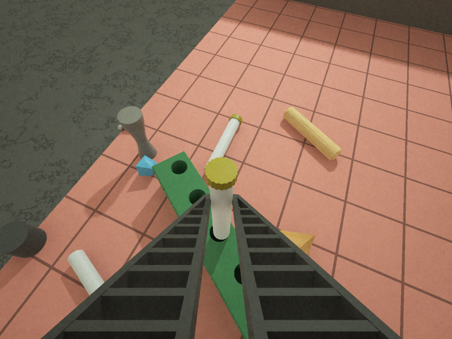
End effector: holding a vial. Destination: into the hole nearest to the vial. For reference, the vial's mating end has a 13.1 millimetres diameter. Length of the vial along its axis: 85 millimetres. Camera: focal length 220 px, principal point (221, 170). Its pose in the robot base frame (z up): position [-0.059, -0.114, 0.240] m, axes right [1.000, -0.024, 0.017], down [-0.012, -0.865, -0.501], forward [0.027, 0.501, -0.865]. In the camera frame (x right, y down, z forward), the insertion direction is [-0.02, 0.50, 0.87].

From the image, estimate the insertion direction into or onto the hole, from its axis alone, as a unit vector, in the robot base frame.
[0.00, 0.00, -1.00]
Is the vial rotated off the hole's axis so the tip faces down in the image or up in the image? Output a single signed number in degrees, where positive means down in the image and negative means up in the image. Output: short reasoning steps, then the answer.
Tip at (221, 231)
50 mm back along its center line: (221, 203)
If it were straight, that would be at (222, 210)
The difference has a component of 7.8 px up in the image
At about 1.54 px/mm, that's 7.8 / 1.54 = 5.1 mm
Its back end leans asin(5.1 / 50) = 6° that way, so its tip points down in the image
=> 6
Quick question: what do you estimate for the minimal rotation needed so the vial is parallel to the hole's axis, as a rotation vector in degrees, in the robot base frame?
[6, 1, 0]
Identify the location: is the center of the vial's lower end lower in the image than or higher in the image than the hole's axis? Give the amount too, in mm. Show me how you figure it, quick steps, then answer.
Tip at (221, 231), hole at (219, 232)
Gap along the axis ≈ 0.8 mm
Pushed straight in, it lands at (221, 232)
Its miss has a component of 0.1 px down in the image
Scale that way ≈ 1.25 px/mm
Offset = 0.1 / 1.25 = 0.1 mm
=> lower, 0.1 mm
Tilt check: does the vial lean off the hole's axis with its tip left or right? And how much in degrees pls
right, 1°
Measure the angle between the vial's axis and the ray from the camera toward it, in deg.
20°
